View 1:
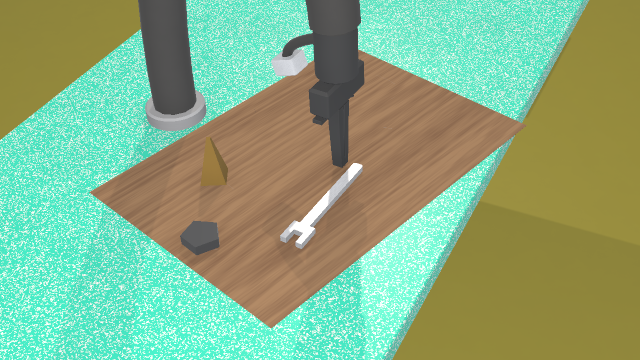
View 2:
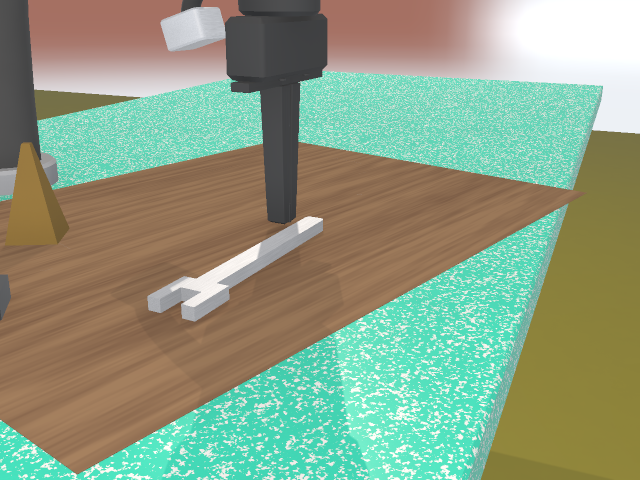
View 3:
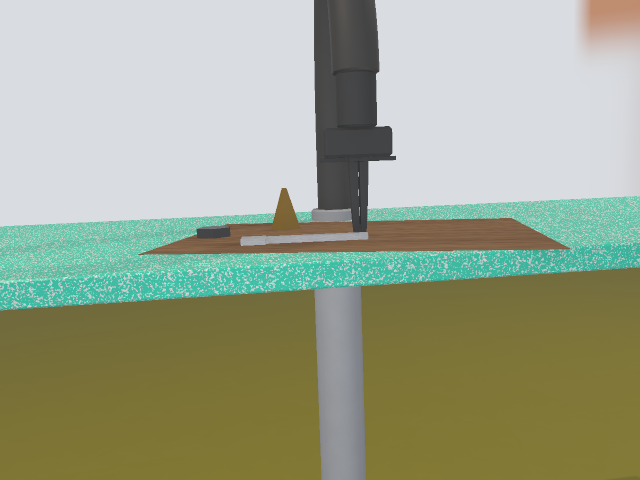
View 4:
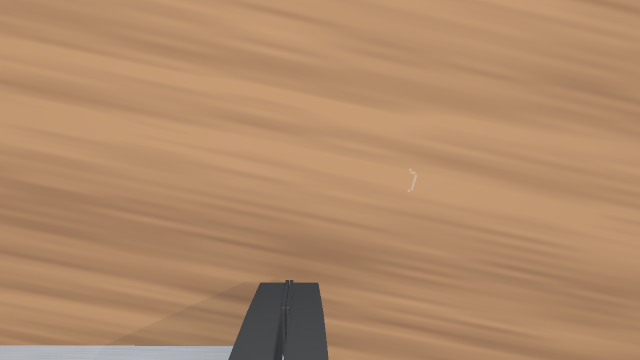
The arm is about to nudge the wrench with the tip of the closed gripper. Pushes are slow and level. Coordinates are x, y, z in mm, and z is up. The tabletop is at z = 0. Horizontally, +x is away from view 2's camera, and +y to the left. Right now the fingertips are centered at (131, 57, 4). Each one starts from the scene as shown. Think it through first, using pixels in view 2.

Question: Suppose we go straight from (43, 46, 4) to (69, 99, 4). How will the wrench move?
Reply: Center of mass: (248, 263)
Path: (291, 263) to (214, 248)
Looking along the push, its line passes 12 mm right of the center of mass.
Pushing on the right turns it counterclockwise.
Answer: It slides, and turns counterclockwise by about 30° (seen from above).

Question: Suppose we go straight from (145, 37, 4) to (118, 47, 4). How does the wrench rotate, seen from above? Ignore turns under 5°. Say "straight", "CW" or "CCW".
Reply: Center of mass: (248, 263)
Path: (308, 215) to (295, 226)
The line of the push goes through the center of mass.
That leaves almost no lever to turn it.
Answer: straight

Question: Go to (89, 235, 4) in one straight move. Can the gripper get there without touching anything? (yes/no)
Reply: Path of the gripper's tip: (281, 220) to (21, 237)
Height above the table: 4 mm to 4 mm
After 148 mm, a finger hits the pyramid at (56, 233).
Answer: no

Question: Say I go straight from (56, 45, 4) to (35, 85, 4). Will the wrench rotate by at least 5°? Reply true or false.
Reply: Center of mass: (248, 263)
Path: (295, 255) to (228, 266)
Looking along the push, its line passes 2 mm left of the center of mass.
That leaves almost no lever to turn it.
Answer: false

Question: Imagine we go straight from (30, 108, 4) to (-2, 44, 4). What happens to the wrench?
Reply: Center of mass: (248, 263)
Path: (191, 269) to (292, 291)
Looking along the push, its line passes 27 mm right of the center of mass.
Pushing on the right turns it counterclockwise.
Answer: It slides, and turns counterclockwise by about 35° (seen from above).

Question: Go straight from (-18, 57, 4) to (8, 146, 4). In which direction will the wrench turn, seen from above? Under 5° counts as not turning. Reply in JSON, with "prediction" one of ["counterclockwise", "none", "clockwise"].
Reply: Center of mass: (248, 263)
Path: (268, 302) to (119, 283)
Looking along the push, its line passes 54 mm left of the center of mass.
Pushing on the left turns it clockwise.
Answer: {"prediction": "clockwise"}
